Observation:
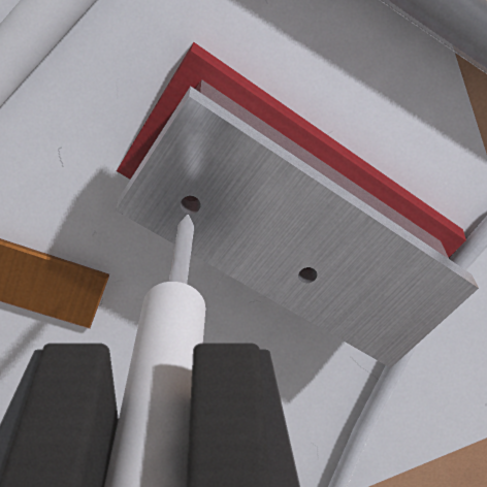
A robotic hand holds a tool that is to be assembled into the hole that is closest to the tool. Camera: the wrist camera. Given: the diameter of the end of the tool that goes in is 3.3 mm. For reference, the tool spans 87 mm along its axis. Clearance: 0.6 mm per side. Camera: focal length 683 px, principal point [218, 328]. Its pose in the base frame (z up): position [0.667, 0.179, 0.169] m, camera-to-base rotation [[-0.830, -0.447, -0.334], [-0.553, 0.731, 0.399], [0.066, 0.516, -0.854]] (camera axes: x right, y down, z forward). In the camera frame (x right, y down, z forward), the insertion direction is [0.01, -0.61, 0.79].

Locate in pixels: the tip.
[187, 215]
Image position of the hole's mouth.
[190, 204]
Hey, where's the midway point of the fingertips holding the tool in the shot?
[156, 409]
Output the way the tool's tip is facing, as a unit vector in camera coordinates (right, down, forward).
[0.03, -0.61, 0.79]
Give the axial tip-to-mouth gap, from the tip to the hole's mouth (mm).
9 mm
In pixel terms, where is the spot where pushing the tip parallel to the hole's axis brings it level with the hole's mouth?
[189, 195]
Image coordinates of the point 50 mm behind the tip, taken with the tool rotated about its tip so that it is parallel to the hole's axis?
[172, 372]
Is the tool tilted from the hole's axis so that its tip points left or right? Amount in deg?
Right, 1.3°
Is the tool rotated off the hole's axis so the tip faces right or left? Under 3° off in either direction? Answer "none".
none
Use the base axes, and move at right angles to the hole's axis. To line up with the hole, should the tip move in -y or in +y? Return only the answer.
+y
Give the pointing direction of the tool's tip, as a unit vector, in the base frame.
[-0.02, -0.15, -0.99]
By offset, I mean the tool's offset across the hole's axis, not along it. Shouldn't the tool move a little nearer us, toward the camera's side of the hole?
No
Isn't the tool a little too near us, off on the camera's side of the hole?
Yes
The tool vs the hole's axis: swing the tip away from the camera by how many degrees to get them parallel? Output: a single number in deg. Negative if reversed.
+0.3
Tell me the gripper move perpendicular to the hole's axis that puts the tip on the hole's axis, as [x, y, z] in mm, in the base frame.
[-1.4, 1.8, -0.2]
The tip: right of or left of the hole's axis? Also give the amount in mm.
0 mm
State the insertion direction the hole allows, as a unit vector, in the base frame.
[0.00, -0.14, -0.99]
